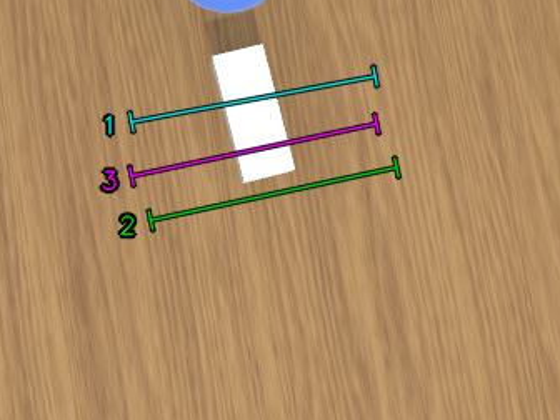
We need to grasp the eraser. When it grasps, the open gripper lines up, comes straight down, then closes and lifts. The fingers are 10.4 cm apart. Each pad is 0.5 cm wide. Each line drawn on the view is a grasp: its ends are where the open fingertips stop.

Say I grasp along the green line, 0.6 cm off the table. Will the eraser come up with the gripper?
No
